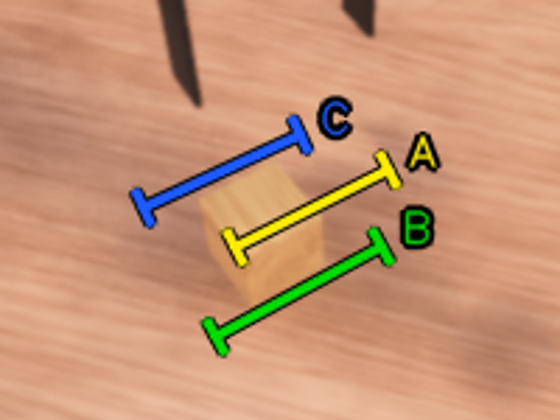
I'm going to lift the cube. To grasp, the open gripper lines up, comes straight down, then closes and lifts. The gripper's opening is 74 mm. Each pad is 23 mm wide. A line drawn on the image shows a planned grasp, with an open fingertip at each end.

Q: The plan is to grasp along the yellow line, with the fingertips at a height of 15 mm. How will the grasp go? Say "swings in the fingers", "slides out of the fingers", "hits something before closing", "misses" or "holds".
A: hits something before closing
